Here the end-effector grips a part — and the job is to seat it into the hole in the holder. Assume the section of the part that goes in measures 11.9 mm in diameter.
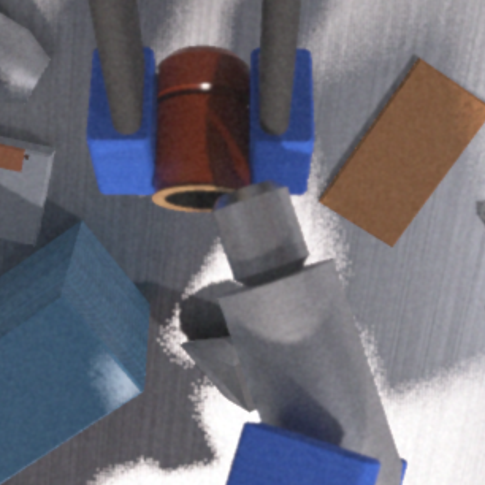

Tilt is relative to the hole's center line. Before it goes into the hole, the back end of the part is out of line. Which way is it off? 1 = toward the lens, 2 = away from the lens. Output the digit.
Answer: 2
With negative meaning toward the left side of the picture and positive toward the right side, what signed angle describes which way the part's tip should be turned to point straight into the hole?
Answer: +19°
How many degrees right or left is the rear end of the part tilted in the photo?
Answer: 19° right.
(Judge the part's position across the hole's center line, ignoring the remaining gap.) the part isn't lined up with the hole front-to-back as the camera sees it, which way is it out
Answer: forward, toward the camera
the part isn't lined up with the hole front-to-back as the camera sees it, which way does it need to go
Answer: back, away from the camera
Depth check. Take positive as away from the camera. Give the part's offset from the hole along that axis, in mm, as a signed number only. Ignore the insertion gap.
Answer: -13
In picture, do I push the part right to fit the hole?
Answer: No
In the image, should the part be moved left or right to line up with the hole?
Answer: Left
